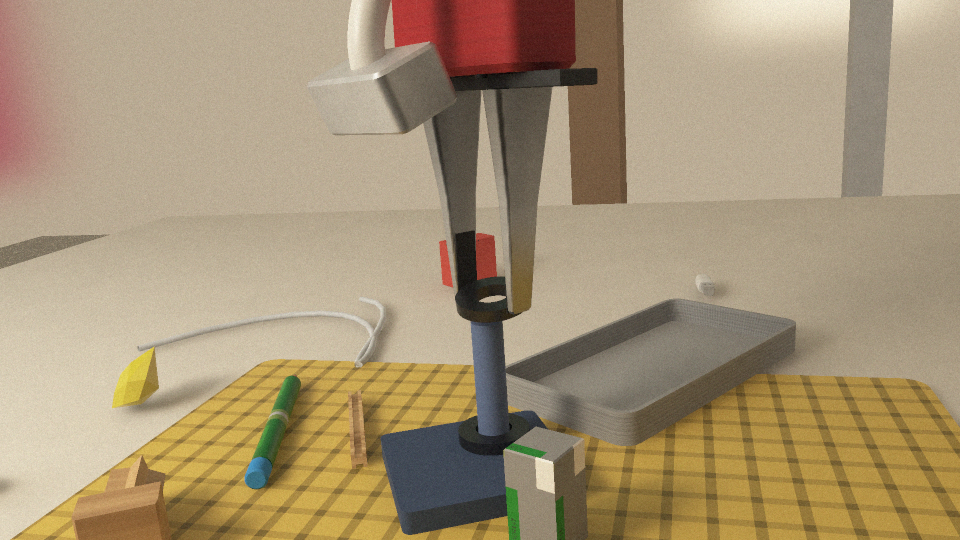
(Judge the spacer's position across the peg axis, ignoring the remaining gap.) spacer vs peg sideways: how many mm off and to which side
3.7 mm, right
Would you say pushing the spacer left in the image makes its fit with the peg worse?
No
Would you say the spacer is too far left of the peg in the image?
No
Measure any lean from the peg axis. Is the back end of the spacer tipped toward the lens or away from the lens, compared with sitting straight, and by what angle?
Toward the lens, 11°
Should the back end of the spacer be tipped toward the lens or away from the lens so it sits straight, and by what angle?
Away from the lens, 11°
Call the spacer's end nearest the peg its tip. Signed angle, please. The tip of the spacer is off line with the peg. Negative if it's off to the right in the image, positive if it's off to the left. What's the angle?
-4°
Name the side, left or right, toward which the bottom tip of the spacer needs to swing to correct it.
left
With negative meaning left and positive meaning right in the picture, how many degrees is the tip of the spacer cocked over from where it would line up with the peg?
4°
